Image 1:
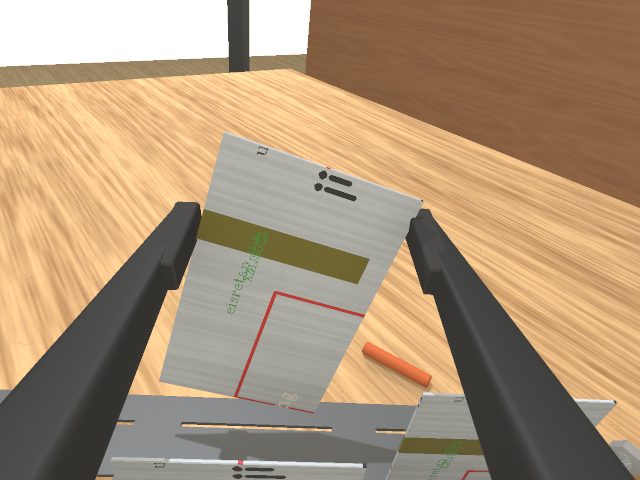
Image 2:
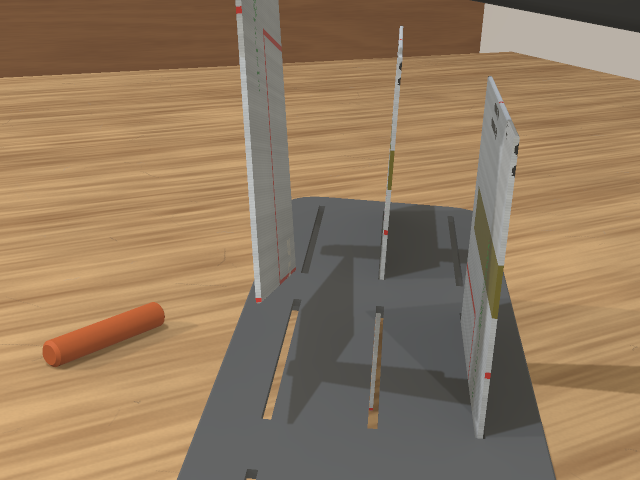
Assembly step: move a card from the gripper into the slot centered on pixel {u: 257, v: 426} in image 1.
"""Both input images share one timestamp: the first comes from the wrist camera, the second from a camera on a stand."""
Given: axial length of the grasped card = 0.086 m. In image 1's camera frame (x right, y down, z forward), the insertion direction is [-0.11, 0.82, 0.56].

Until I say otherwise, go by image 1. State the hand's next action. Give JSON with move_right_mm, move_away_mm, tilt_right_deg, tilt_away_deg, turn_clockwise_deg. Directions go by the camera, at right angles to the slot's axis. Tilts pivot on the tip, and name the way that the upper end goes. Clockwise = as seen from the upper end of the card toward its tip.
{"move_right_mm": 6.3, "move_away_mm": -1.8, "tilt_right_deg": -16, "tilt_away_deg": -6, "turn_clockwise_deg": 0}
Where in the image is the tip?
(239, 397)
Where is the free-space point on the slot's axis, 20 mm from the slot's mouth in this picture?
(258, 394)
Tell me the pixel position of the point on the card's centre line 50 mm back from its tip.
(285, 281)
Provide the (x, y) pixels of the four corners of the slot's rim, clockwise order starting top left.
(183, 421), (330, 426), (330, 431), (182, 426)
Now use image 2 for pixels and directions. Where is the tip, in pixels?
(278, 284)
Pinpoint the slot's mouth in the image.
(283, 351)
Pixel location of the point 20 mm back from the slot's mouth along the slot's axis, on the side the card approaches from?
(289, 254)
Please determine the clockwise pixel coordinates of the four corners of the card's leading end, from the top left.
(257, 302), (291, 271), (295, 271), (262, 302)
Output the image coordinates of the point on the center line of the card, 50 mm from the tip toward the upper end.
(260, 8)
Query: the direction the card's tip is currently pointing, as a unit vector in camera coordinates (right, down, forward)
[0.06, 1.00, 0.06]
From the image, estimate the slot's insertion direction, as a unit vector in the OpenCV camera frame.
[-0.06, 0.95, 0.32]
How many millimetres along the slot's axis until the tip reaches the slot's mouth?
16.2 mm
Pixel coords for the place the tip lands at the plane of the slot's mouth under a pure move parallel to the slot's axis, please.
(274, 365)
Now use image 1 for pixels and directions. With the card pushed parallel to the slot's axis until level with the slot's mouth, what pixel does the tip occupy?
(240, 423)
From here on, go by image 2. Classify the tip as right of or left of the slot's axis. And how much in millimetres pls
left, 1.6 mm
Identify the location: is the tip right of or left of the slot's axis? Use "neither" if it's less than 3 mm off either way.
neither
